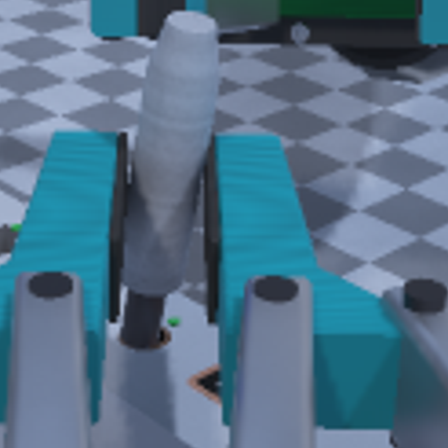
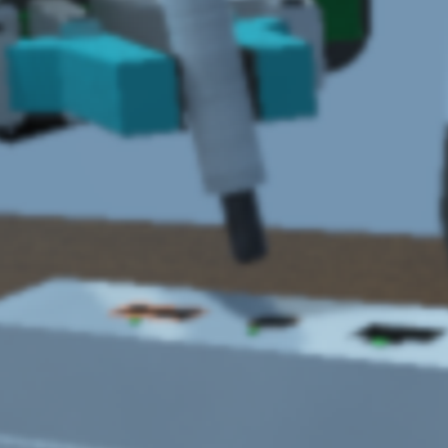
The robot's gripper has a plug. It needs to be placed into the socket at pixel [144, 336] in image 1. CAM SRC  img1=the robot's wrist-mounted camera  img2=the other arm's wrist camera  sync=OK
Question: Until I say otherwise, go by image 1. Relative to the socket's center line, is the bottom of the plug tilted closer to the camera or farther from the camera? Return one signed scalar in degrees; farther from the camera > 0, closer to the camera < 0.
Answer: +6
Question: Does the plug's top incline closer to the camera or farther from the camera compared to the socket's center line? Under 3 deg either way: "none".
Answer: Closer
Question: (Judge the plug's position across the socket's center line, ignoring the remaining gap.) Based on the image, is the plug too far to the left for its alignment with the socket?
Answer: Yes
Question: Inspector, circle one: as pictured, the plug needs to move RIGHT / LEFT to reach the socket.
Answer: Right
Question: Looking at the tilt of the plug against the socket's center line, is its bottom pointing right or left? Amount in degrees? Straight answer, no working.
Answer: Left, 7 deg
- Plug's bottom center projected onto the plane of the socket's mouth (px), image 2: [255, 303]
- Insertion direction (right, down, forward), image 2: [0.07, 0.99, 0.12]
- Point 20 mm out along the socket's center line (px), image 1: [146, 214]
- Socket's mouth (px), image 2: [274, 322]
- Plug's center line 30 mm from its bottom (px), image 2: [208, 61]
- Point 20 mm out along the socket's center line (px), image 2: [264, 183]
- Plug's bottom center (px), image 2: [252, 260]
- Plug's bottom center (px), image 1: [138, 340]
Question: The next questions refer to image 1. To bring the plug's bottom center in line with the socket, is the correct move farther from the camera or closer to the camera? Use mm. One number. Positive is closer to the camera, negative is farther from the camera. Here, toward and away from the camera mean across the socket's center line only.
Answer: -11.7
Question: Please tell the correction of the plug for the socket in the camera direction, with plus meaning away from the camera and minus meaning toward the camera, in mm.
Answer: +11.7 mm
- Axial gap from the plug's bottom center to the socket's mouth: 6.5 mm
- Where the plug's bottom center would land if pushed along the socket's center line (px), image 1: [138, 380]
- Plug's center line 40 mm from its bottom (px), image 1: [181, 84]
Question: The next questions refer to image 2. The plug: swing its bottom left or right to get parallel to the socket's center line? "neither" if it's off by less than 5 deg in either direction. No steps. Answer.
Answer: Left
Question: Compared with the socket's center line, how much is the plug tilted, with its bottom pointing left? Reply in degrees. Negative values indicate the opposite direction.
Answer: -8
